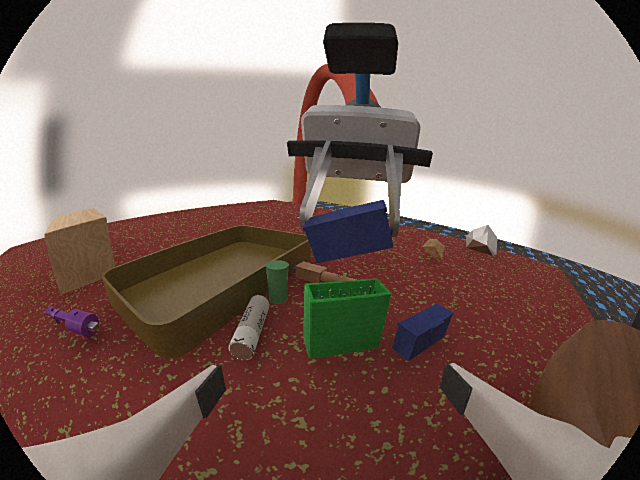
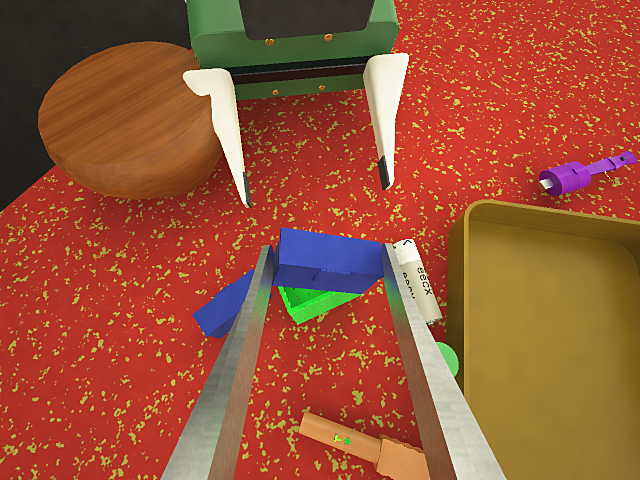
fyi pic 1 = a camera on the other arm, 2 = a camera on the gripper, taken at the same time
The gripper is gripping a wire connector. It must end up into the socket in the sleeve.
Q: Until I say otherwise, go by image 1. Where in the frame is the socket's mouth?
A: (347, 289)
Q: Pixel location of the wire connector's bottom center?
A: (354, 249)
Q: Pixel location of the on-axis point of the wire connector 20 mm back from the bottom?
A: (344, 213)
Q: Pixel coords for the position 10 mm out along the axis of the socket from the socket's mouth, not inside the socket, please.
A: (349, 271)
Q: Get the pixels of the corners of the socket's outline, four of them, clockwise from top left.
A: (308, 284), (375, 279), (387, 292), (314, 299)
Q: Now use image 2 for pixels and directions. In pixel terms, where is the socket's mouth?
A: (322, 277)
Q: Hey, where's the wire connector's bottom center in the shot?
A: (318, 274)
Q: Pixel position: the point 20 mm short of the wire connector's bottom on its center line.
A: (334, 252)
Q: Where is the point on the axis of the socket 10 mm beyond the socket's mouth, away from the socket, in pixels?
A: (321, 271)
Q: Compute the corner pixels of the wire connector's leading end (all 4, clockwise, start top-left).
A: (273, 254), (358, 264), (361, 294), (271, 285)
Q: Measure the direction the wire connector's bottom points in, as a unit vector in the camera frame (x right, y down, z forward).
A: [-0.30, 0.51, 0.81]
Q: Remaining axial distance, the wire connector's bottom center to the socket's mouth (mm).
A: 20.8 mm
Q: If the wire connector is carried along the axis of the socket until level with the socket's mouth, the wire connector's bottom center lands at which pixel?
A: (319, 286)
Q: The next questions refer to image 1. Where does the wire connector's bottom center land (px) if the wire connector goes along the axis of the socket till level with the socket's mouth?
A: (350, 285)
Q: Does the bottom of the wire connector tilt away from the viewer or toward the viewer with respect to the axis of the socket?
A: away
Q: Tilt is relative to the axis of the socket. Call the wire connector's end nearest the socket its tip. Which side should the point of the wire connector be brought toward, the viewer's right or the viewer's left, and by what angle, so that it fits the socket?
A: The viewer's left, 19°
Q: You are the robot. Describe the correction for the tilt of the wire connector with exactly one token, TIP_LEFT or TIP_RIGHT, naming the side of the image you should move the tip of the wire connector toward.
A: TIP_LEFT
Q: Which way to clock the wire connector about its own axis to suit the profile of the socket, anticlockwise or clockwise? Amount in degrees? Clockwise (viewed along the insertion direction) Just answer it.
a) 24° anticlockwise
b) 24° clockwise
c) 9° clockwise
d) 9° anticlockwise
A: a
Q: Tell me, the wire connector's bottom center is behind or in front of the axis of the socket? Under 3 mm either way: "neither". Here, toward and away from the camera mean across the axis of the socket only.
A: behind
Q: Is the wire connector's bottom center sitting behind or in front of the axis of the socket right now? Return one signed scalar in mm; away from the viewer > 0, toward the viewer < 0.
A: 4.5
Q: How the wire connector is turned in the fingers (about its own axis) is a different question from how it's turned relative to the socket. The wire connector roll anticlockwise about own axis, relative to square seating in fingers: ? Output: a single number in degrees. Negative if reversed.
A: 1
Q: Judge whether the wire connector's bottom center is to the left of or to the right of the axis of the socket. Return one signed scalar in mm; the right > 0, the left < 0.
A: 1.4
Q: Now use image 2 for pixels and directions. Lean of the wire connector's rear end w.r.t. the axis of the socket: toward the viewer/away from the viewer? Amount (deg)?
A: away, 7°
